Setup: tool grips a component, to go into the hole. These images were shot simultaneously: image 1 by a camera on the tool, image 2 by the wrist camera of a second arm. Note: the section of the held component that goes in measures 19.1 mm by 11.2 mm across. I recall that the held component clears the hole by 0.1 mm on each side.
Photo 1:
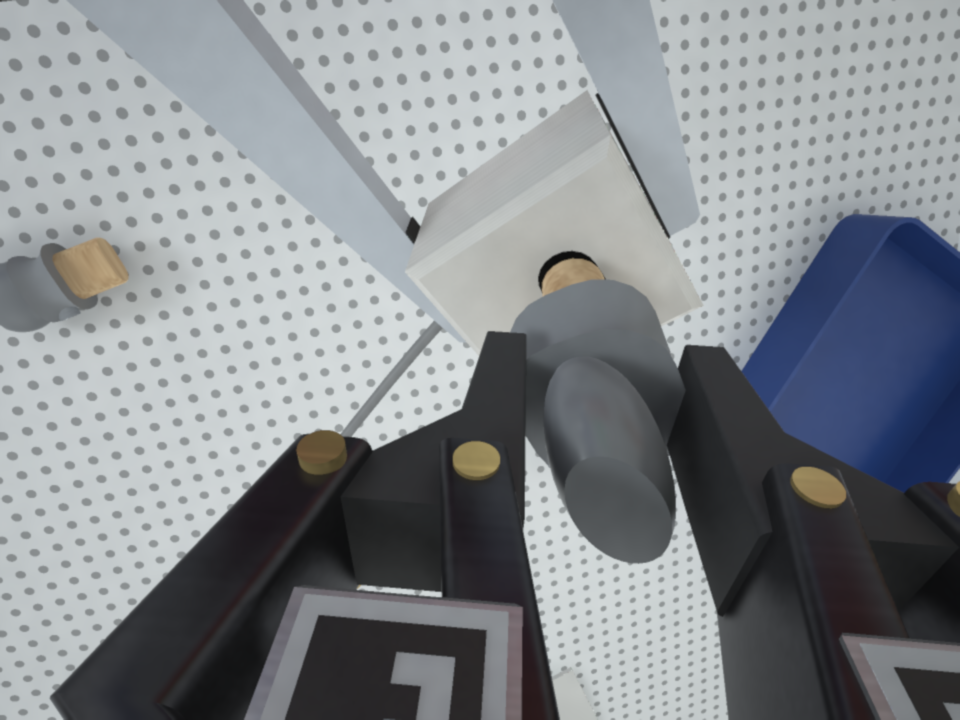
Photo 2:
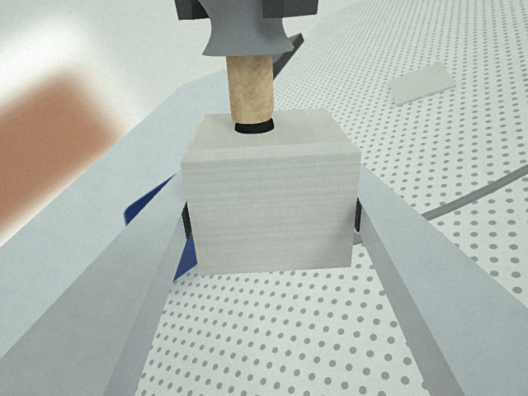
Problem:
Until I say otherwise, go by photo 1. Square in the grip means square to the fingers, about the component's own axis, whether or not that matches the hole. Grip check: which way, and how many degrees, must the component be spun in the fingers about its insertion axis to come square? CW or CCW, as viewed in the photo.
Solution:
CW 29°
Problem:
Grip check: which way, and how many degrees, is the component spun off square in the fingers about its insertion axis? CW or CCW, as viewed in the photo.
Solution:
CCW 29°
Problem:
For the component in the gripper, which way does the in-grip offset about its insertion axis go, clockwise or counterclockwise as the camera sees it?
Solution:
counterclockwise
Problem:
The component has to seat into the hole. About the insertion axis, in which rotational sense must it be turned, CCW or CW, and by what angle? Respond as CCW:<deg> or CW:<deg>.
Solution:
CCW:9
